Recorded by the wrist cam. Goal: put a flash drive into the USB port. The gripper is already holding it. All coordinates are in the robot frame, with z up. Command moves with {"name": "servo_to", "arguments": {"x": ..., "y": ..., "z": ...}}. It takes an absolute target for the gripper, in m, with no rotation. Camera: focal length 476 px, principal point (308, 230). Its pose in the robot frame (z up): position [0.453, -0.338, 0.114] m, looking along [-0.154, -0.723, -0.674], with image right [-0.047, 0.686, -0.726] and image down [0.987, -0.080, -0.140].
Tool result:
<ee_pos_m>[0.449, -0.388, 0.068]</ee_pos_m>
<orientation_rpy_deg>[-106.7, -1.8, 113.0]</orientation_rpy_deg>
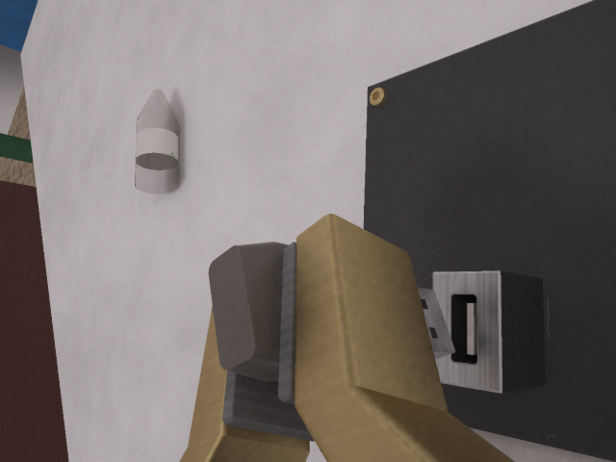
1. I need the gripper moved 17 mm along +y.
{"name": "servo_to", "arguments": {"x": 0.449, "y": -0.371, "z": 0.068}}
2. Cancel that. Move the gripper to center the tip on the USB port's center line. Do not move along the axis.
{"name": "servo_to", "arguments": {"x": 0.450, "y": -0.386, "z": 0.068}}
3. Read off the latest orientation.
[-106.7, -1.8, 113.0]
